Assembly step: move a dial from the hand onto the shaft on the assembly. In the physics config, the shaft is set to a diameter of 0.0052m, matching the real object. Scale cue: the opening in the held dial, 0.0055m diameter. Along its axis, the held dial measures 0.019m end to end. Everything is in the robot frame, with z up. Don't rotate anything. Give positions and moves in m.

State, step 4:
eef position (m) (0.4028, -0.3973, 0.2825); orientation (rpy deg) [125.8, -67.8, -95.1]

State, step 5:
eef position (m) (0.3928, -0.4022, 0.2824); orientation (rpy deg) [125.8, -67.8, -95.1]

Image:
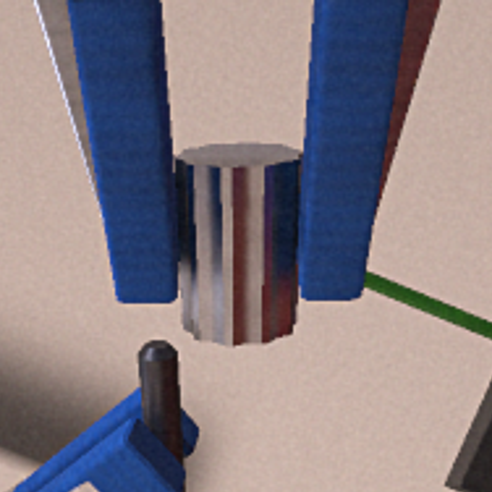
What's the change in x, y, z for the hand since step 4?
(-0.0100, -0.0049, -0.0001)
